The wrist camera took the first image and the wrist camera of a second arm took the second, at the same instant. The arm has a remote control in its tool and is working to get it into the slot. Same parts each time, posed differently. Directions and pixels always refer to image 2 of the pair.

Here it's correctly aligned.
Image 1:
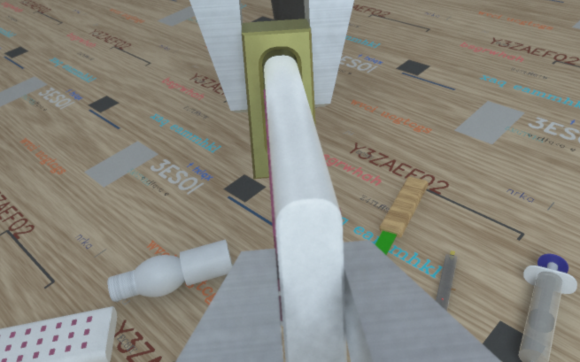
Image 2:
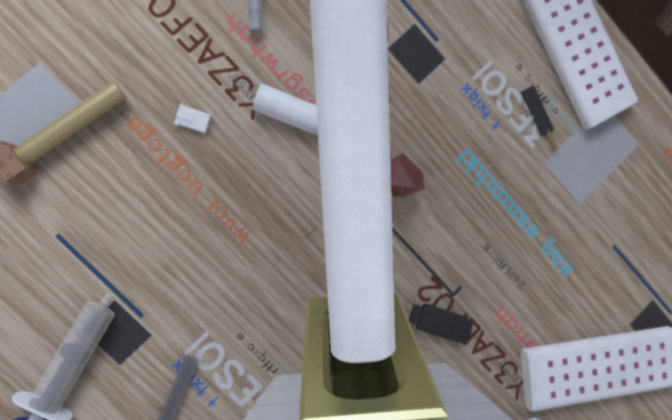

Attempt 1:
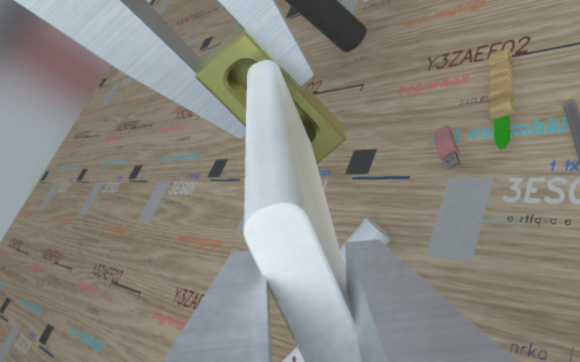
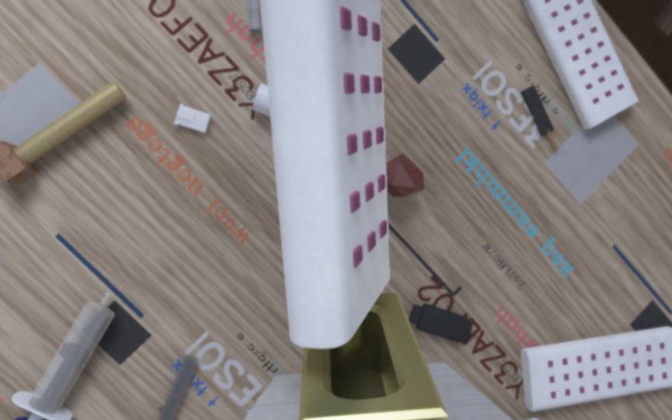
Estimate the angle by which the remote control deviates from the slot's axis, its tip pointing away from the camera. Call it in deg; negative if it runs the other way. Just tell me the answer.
0
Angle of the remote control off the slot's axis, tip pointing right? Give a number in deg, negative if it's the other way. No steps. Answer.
0
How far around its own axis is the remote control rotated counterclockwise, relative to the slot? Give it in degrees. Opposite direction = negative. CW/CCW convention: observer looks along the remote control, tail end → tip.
-20
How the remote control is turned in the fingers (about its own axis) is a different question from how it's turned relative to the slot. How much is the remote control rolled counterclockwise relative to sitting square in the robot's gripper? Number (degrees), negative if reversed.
18
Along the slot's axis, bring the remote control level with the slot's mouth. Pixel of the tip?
(348, 340)

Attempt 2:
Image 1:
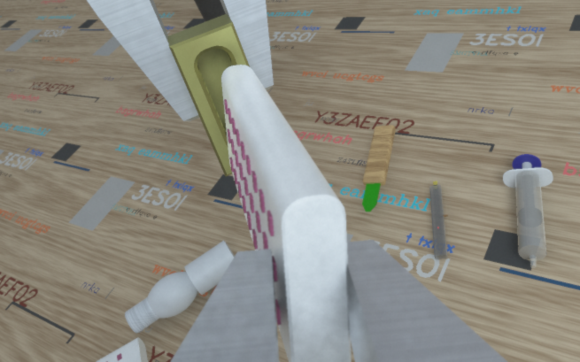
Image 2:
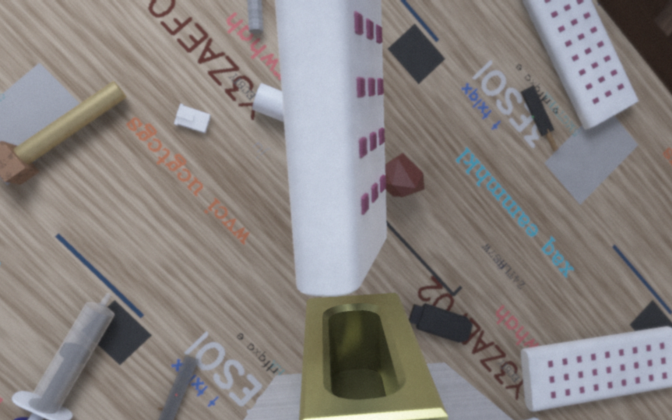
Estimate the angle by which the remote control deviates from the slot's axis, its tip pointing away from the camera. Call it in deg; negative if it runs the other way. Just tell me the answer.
1
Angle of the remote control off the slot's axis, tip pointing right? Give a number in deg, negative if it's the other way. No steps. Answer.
0
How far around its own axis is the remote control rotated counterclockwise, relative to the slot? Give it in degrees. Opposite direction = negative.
-16
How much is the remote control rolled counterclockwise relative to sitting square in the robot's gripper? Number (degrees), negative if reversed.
0
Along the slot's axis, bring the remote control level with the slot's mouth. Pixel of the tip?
(351, 337)
